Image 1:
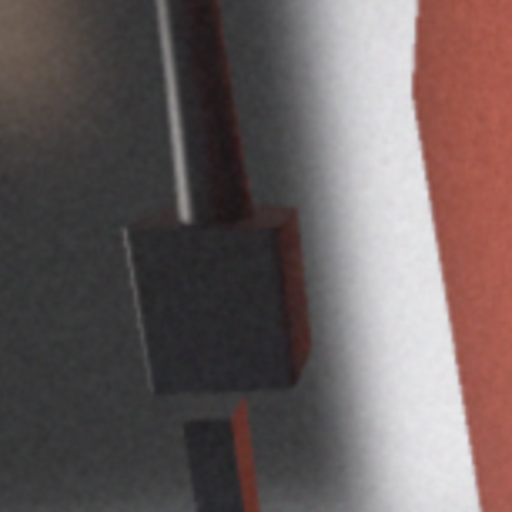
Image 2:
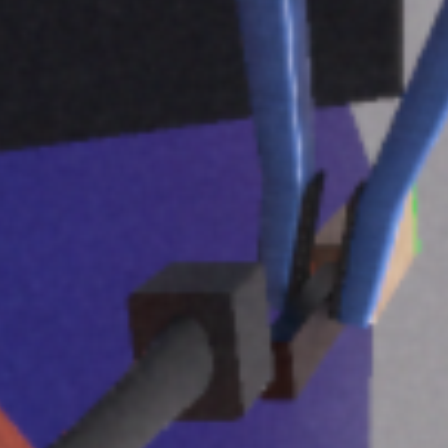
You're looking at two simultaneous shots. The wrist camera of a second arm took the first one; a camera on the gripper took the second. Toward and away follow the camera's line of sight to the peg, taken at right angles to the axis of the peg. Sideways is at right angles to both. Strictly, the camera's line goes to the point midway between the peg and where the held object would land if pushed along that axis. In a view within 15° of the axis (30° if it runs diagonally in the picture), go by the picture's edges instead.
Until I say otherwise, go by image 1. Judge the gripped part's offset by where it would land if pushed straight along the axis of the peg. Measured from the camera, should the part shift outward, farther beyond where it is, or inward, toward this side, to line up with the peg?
Outward

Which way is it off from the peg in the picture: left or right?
Right

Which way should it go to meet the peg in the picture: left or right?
Left
